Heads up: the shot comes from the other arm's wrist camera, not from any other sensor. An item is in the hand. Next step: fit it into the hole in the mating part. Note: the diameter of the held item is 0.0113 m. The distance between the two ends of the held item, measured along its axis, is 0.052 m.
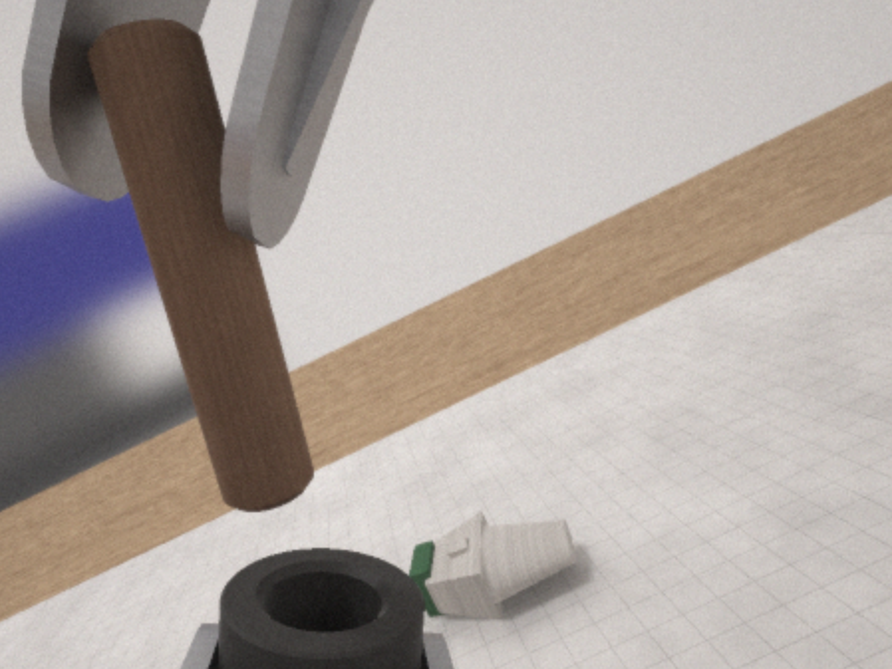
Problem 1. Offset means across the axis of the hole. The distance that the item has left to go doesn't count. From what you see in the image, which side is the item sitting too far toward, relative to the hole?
The left

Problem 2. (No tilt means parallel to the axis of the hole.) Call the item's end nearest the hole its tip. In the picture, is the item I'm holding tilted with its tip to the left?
No

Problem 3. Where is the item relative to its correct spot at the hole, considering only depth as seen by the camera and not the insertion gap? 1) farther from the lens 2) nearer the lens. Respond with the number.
1

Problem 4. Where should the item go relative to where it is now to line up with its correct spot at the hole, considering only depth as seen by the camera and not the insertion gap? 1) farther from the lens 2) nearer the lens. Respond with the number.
2

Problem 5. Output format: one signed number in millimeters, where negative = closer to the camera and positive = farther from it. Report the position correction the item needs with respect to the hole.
-2.6

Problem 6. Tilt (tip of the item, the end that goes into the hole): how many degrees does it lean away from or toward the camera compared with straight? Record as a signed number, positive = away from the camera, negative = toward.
5°

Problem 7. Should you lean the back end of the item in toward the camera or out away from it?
away

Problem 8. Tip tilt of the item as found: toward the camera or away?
As found, the tip is tilted 5° away from the camera.
